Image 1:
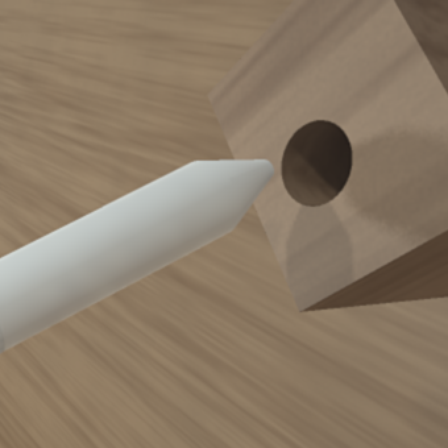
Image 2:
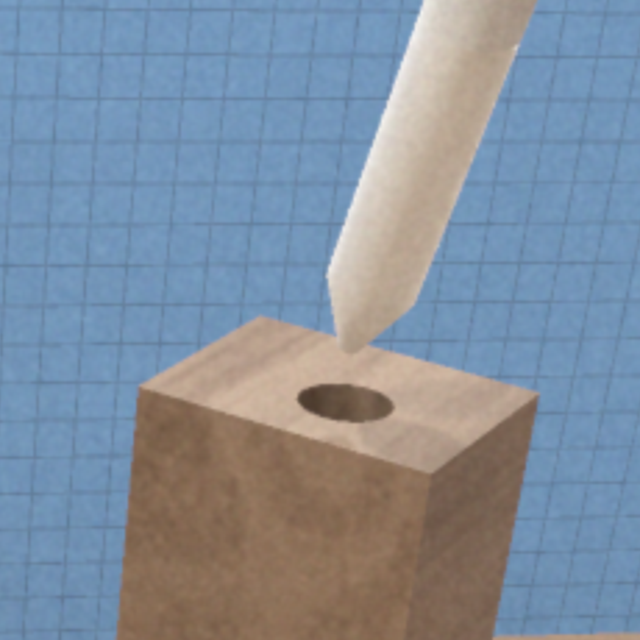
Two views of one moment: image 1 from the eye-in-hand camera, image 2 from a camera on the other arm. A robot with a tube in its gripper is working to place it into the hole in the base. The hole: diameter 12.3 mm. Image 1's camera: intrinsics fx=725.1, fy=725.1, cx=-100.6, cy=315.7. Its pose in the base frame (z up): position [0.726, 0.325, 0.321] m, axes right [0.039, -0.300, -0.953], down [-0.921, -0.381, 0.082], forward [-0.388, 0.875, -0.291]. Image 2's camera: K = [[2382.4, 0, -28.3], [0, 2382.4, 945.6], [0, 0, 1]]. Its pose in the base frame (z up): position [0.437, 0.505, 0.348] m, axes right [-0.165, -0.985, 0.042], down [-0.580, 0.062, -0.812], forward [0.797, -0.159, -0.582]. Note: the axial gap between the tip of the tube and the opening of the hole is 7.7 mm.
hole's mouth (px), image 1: x=314, y=163
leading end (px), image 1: x=266, y=168
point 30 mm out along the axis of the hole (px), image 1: x=137, y=168
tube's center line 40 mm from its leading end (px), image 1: x=28, y=290
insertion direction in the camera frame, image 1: [0.95, -0.08, 0.29]
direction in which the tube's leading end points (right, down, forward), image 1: [0.88, -0.44, 0.17]
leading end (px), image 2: x=348, y=346
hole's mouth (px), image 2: x=345, y=402
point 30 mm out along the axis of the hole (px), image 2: x=379, y=164
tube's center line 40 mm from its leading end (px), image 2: x=451, y=75
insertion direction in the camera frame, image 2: [-0.04, 0.81, 0.58]
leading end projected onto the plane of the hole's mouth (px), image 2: x=340, y=405
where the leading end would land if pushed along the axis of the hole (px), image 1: x=308, y=167

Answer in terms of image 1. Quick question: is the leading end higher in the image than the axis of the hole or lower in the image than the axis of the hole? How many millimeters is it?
lower, 0.5 mm

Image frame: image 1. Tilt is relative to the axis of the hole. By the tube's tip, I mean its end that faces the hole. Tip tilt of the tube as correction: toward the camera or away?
As correction, the tip should be tilted 2° away from the camera.

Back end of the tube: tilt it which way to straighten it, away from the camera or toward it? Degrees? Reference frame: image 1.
Toward the camera, 2°
